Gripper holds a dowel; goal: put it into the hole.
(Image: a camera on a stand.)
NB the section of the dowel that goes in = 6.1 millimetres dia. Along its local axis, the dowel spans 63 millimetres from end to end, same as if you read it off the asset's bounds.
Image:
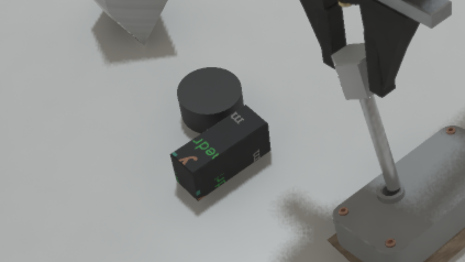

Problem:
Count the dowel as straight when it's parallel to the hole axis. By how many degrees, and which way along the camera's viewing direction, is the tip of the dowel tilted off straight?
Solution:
7° toward the camera
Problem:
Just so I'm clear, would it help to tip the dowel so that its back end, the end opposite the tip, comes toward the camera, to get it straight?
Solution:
Yes
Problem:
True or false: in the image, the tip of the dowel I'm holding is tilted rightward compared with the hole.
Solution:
True
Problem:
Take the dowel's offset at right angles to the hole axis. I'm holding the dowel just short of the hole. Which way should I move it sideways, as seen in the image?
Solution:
Left.
